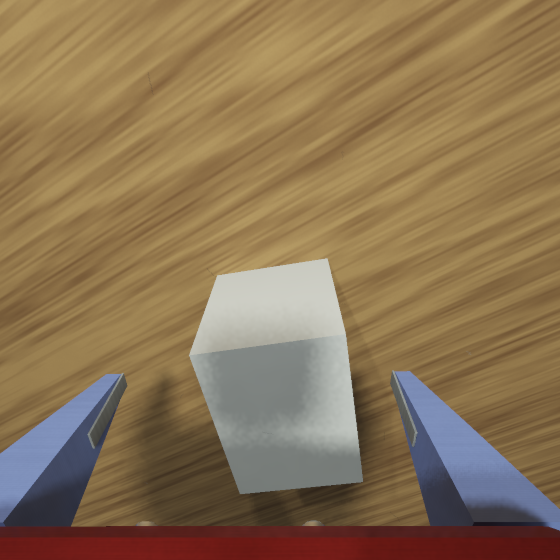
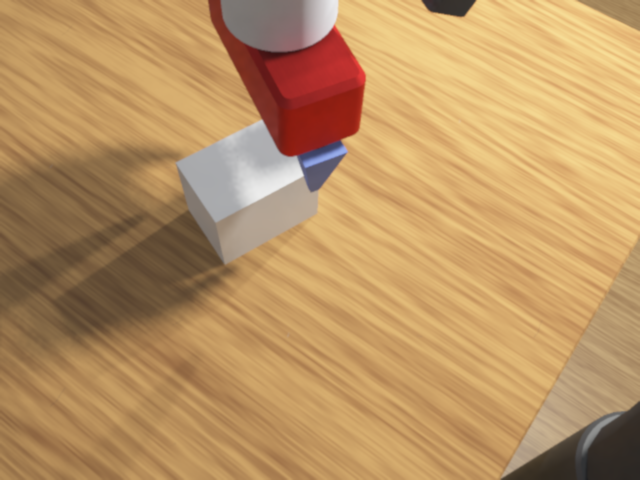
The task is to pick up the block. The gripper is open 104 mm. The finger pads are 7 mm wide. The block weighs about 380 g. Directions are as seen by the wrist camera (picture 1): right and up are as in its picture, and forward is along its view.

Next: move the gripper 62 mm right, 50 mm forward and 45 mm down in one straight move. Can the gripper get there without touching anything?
No.

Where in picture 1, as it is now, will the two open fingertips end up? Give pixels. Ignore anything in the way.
(281, 440) and (480, 438)

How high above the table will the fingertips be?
55 mm

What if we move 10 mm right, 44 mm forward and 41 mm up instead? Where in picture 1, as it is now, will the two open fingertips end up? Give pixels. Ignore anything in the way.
(180, 277) and (384, 273)

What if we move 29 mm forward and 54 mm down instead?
(151, 476) and (372, 475)

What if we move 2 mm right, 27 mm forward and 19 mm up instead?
(153, 323) and (377, 320)

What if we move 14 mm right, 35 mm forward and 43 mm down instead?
(184, 448) and (398, 447)

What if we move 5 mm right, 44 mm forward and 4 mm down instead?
(170, 364) and (374, 362)

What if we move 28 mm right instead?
(197, 379) and (463, 376)

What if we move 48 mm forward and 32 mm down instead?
(164, 416) and (363, 415)
